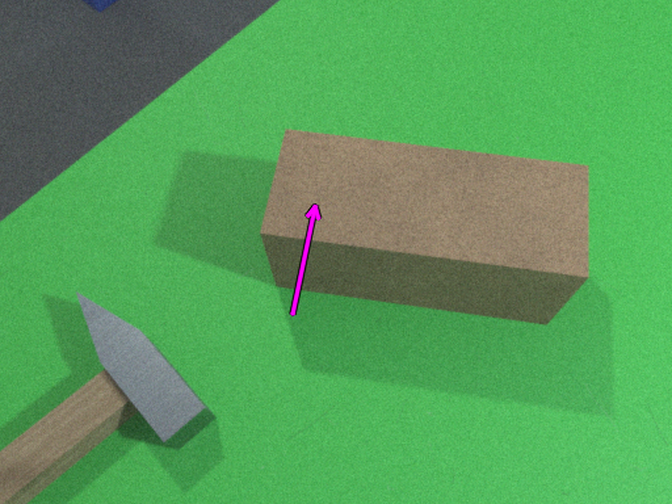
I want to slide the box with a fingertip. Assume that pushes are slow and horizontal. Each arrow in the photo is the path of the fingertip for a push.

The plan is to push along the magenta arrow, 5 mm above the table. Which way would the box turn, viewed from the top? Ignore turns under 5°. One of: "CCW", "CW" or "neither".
CW

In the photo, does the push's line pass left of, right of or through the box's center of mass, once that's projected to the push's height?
Left of it

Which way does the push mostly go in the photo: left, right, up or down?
up

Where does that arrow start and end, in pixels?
From [292, 313] to [315, 206]
